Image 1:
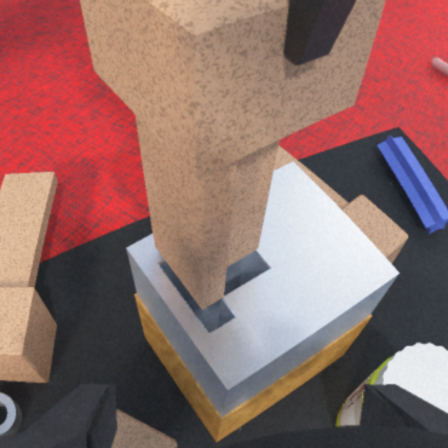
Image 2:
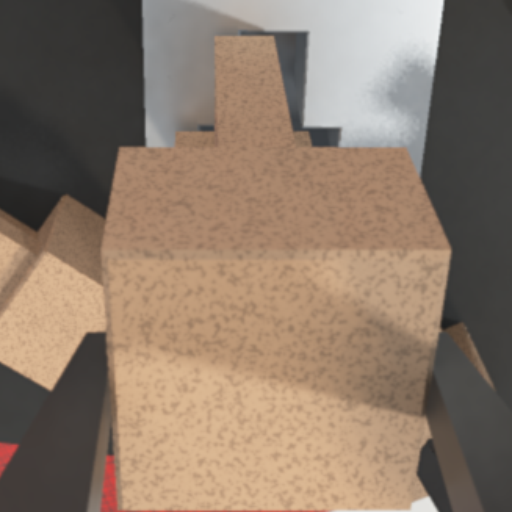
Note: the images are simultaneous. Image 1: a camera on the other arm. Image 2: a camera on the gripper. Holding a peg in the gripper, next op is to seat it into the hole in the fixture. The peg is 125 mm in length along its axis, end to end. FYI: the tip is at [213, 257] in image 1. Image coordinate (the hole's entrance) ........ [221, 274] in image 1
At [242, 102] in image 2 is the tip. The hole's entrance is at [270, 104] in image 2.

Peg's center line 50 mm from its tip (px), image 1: [217, 176]
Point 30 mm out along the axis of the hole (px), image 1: [225, 230]
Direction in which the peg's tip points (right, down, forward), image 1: [0.02, 0.38, 0.92]
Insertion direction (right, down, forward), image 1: [0.02, 0.41, 0.91]
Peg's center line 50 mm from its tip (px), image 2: [250, 185]
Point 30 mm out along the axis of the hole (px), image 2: [274, 148]
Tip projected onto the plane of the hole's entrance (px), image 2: [242, 100]
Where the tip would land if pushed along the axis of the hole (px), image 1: [213, 260]

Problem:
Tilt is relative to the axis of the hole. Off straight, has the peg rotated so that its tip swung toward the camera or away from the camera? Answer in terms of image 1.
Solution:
Away from the camera

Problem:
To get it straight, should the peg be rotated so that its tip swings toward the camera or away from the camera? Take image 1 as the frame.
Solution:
Toward the camera

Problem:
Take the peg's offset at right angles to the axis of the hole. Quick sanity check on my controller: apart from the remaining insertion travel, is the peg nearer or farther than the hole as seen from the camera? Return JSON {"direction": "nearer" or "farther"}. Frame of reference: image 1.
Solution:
{"direction": "farther"}

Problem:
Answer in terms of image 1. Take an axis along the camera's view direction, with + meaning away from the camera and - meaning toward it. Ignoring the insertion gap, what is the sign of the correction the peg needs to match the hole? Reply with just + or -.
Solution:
-

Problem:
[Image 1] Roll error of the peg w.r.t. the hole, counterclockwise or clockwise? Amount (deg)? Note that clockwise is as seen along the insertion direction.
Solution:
0°

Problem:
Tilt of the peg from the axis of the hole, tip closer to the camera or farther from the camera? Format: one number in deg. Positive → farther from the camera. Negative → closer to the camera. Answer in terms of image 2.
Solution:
-1

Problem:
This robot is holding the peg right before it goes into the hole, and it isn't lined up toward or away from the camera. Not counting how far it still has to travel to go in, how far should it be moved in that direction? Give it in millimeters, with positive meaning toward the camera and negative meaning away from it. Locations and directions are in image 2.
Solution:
-1.8 mm

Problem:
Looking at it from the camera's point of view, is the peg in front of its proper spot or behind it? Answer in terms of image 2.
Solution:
front
